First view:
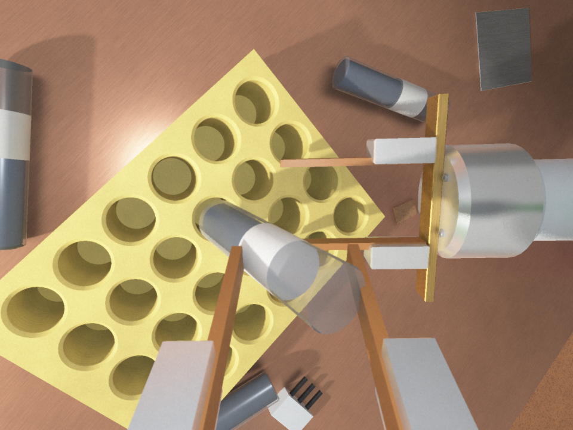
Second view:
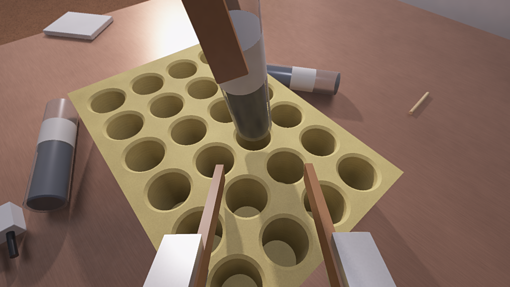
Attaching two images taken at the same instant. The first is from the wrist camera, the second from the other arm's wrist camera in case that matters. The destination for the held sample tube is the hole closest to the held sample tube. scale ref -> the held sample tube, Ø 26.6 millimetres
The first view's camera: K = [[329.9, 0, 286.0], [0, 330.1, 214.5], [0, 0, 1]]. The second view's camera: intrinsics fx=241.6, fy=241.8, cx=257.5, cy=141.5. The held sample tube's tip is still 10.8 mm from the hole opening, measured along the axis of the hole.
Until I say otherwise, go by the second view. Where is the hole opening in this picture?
[253, 134]

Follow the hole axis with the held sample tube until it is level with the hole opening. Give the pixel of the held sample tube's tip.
[253, 134]

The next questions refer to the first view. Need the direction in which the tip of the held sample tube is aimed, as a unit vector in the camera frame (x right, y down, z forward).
[-0.54, -0.24, 0.80]

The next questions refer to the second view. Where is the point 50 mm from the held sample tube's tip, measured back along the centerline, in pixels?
[243, 80]

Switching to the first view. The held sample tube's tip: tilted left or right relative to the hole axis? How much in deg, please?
left, 12.6 deg

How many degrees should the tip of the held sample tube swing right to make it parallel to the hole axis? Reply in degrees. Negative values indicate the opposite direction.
12.6

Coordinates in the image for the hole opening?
[216, 218]

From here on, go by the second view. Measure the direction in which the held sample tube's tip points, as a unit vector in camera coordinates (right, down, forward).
[0.10, 0.43, 0.90]

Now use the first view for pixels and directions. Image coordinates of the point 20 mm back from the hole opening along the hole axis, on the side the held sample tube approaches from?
[221, 223]

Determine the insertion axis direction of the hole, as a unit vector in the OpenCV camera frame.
[-0.35, -0.13, 0.93]

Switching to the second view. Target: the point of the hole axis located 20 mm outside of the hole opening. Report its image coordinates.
[254, 116]

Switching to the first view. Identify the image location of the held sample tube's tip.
[219, 220]

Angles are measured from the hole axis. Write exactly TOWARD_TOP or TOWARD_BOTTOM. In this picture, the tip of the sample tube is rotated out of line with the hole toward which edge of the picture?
TOWARD_TOP

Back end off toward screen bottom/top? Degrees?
Toward screen bottom, 7.0°

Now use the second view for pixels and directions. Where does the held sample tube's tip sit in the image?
[253, 125]

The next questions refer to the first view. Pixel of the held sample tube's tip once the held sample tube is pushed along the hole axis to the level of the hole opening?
[216, 218]

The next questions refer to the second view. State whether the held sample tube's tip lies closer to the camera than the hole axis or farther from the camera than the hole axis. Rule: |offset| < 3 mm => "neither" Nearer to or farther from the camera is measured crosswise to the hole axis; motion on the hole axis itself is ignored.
neither

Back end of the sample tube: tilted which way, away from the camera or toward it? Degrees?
Toward the camera, 12.4°

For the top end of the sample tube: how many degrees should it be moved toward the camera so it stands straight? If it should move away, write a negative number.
-12.4°
